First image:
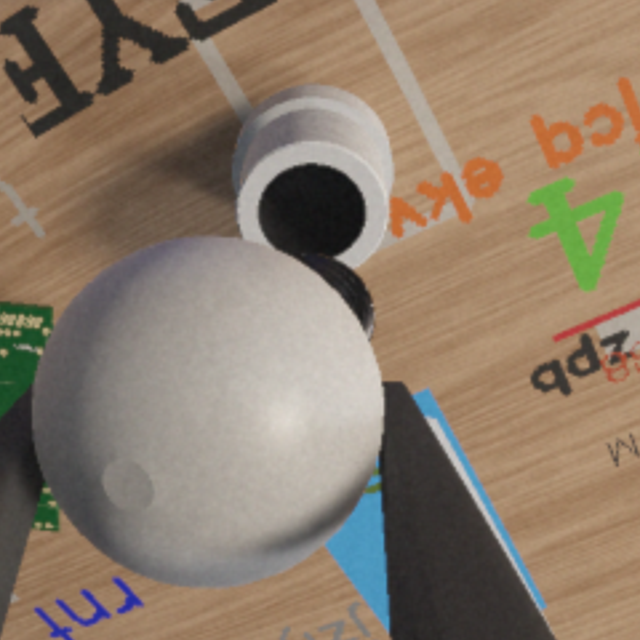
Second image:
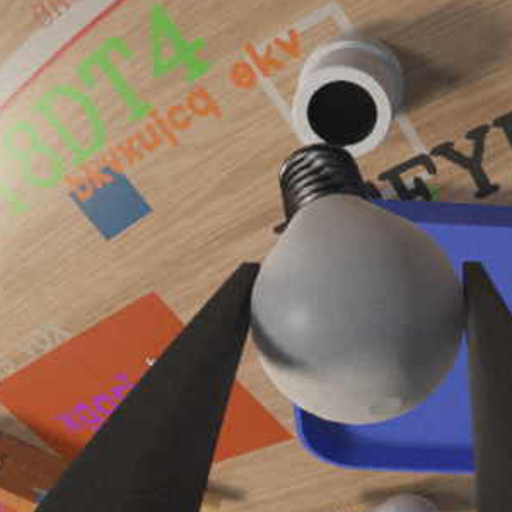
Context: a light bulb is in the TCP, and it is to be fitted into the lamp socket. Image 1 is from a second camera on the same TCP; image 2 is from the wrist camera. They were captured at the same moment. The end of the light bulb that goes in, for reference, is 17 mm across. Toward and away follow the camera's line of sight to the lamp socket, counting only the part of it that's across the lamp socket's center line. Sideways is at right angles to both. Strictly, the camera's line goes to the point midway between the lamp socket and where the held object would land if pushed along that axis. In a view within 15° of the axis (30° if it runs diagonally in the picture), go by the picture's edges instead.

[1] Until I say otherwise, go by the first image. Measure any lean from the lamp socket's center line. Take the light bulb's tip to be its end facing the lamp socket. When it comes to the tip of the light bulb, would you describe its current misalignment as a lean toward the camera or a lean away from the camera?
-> Away
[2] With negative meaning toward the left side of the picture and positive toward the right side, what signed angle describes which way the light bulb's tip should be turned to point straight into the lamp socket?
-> -17°
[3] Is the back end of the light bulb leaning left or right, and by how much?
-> Left, 17°
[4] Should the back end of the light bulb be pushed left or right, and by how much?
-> Right, 17°
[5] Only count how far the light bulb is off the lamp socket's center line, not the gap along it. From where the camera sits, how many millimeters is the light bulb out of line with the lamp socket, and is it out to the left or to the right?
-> 1.0 mm, to the right
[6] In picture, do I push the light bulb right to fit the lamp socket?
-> No
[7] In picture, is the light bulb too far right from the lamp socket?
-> Yes
